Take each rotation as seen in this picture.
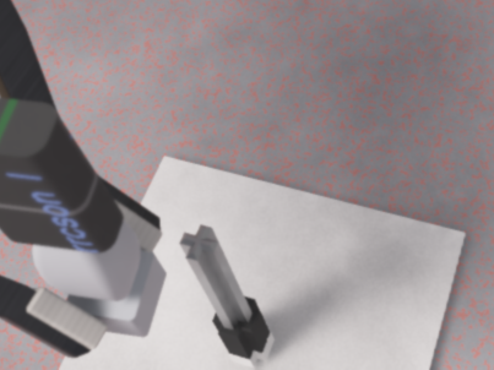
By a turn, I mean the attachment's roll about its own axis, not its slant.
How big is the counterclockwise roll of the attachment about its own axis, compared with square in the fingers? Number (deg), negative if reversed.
+13
